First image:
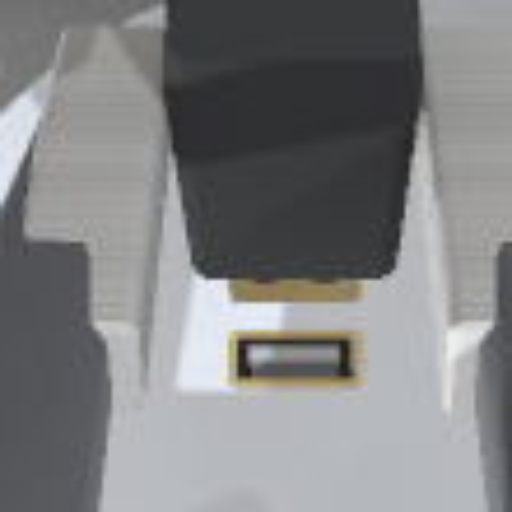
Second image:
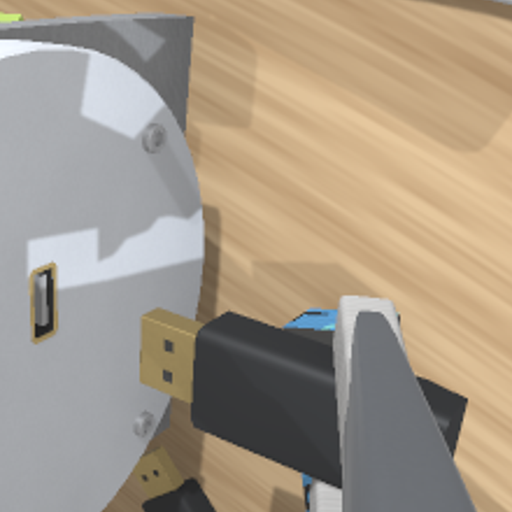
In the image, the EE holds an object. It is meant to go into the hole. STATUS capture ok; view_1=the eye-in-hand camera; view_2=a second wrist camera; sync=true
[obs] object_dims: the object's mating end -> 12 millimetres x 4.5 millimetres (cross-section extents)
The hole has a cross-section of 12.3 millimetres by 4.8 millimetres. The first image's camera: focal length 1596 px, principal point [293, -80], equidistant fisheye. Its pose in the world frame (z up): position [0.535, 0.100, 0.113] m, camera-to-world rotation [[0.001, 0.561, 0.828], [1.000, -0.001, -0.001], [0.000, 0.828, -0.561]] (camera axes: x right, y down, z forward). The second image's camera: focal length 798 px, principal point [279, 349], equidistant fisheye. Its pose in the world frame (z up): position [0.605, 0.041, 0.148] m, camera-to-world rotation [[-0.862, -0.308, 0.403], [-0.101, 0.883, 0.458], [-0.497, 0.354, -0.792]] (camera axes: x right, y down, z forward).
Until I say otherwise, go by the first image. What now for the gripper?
It's lined up and straight, so slide it straight in.
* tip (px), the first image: [294, 280]
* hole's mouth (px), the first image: [294, 359]
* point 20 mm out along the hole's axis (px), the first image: [294, 293]
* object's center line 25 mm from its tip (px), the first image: [293, 167]
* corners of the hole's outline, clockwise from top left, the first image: [237, 338], [352, 338], [352, 380], [236, 380]
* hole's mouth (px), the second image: [43, 303]
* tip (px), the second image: [148, 344]
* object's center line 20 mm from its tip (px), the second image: [254, 386]
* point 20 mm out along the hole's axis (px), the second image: [130, 337]
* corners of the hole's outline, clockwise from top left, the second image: [33, 275], [52, 267], [54, 330], [35, 339]
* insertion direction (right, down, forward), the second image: [-0.86, -0.31, 0.40]
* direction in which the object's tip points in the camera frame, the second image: [-0.86, -0.31, 0.41]
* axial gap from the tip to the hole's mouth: 24 mm
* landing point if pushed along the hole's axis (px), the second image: [43, 303]
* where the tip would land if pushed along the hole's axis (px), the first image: [295, 359]
